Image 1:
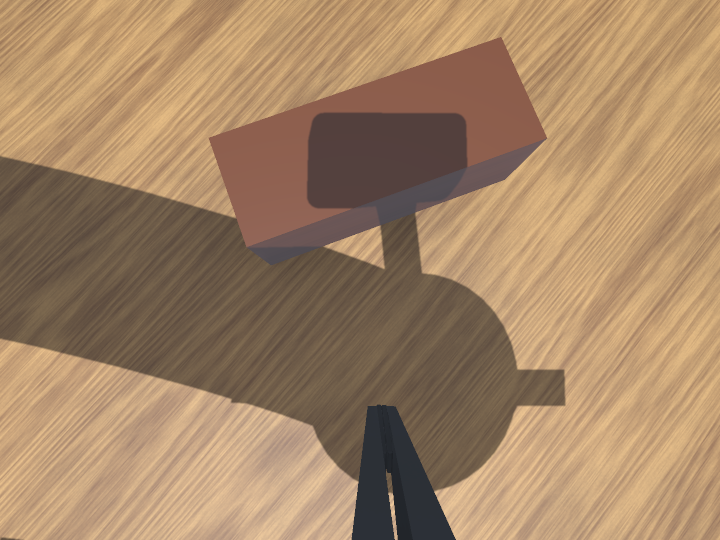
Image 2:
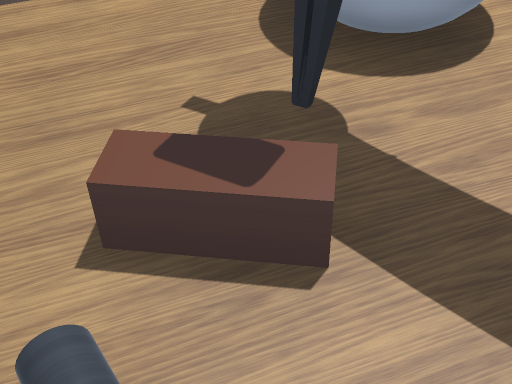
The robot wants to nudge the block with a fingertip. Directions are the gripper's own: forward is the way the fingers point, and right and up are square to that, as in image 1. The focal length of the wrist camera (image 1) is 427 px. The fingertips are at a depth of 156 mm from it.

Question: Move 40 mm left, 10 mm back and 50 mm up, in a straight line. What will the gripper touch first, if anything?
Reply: Nothing

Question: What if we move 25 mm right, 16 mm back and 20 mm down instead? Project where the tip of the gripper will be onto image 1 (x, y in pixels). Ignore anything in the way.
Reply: (457, 491)

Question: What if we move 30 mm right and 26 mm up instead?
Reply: (465, 345)

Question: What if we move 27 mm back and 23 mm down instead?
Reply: (385, 523)
